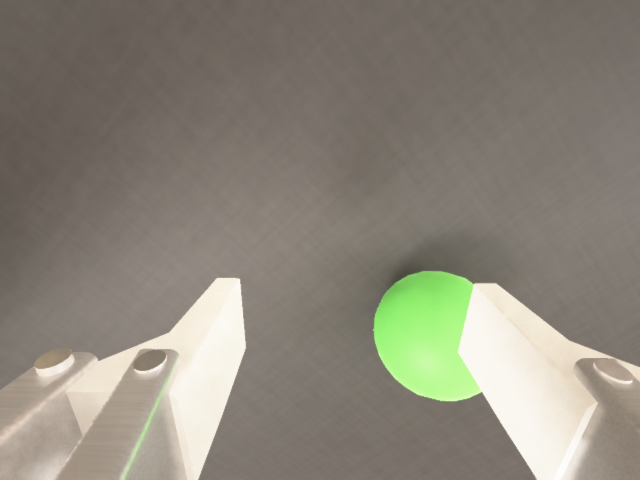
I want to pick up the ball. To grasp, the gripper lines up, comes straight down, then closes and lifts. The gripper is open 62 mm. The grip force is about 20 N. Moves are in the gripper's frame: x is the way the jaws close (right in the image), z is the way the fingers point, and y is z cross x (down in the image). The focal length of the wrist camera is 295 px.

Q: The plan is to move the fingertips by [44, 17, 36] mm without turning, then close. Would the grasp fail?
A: No.

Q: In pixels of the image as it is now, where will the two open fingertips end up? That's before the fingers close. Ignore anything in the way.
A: [374, 300] and [525, 303]

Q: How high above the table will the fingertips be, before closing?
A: 31 mm

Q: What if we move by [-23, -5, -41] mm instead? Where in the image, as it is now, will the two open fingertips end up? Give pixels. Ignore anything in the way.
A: [6, 456] and [443, 465]

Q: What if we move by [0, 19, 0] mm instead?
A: [247, 369] and [453, 373]

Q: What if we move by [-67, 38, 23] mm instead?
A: [97, 357] and [252, 360]

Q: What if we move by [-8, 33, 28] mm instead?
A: [247, 342] and [399, 345]

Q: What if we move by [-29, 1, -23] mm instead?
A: [75, 382] and [375, 388]
